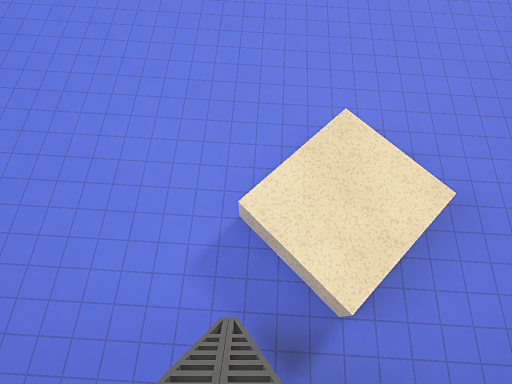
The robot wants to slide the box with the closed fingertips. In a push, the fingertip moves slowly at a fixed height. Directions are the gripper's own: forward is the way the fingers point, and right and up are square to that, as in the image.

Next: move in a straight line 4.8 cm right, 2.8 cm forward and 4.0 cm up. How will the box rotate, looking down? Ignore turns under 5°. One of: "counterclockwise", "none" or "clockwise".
none

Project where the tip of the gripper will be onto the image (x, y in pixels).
[318, 237]
